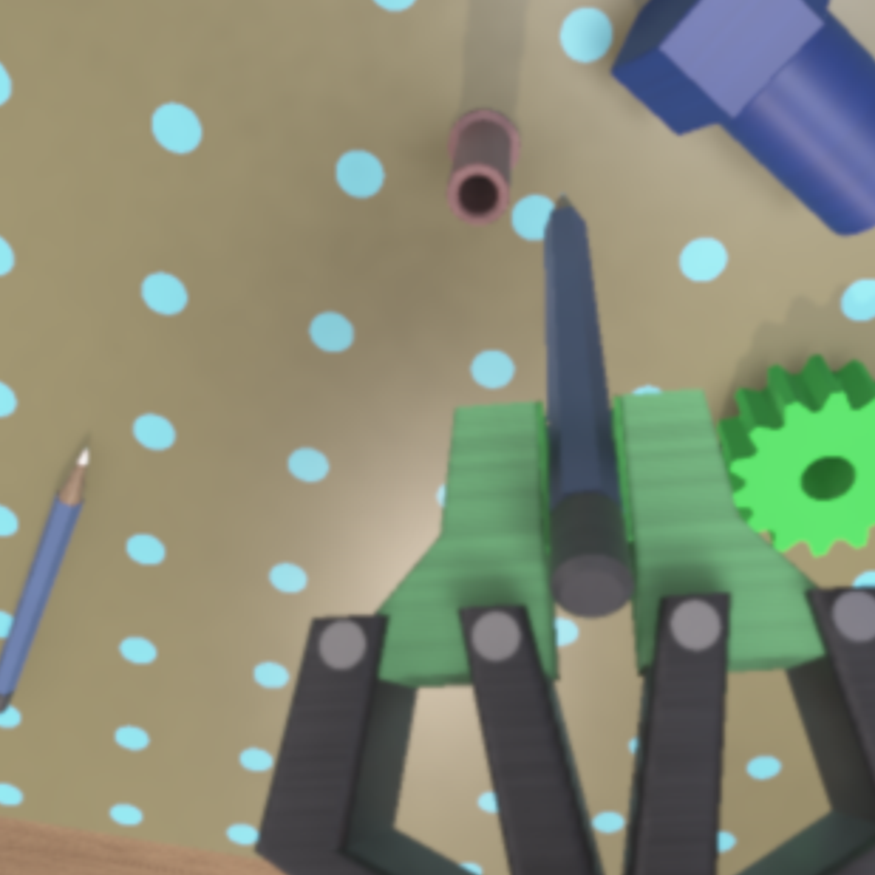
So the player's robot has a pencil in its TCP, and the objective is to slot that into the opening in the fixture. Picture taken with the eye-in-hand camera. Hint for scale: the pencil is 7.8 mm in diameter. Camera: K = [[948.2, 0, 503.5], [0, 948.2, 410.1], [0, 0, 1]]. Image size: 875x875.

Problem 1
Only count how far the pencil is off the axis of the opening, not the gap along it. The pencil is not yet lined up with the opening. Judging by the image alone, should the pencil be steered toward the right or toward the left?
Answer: Toward the left
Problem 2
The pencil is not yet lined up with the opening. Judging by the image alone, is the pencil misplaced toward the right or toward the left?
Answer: Toward the right
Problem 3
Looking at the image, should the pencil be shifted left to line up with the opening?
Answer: Yes
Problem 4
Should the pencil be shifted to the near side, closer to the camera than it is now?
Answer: No
